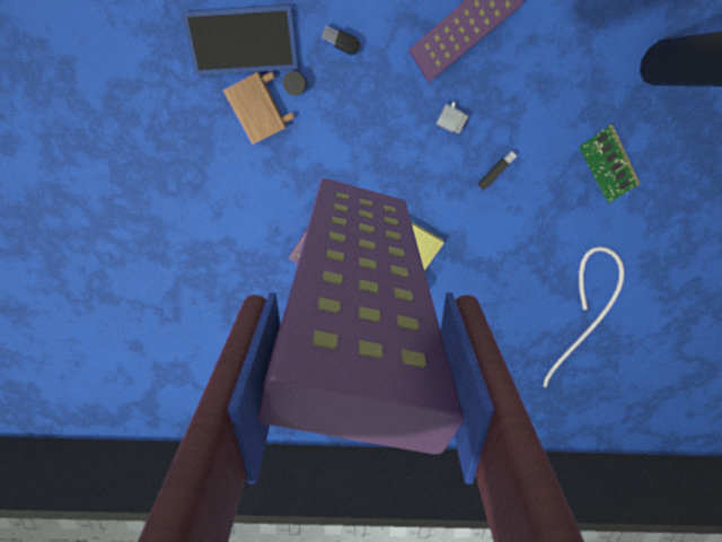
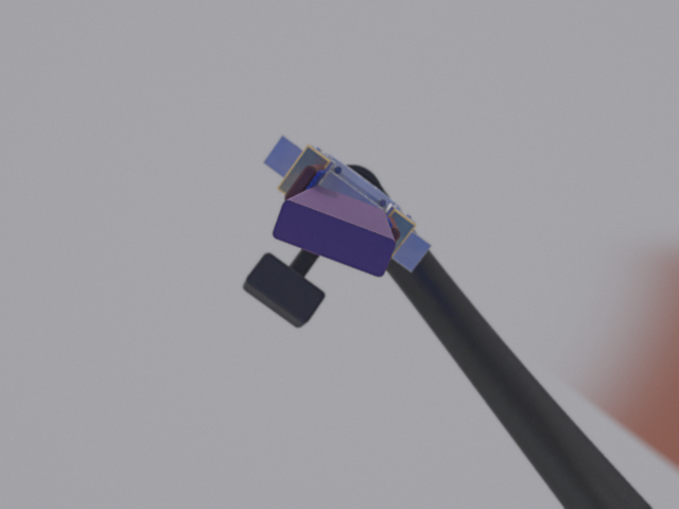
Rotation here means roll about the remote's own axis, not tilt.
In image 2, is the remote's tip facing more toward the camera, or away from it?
Toward
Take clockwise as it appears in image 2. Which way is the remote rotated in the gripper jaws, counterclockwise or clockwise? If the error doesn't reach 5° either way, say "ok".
Counterclockwise
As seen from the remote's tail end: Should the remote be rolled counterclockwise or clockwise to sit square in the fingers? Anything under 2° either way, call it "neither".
Counterclockwise
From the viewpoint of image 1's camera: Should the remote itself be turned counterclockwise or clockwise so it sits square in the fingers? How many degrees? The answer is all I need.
16° counterclockwise
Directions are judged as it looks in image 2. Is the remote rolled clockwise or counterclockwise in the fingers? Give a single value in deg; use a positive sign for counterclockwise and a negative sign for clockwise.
16
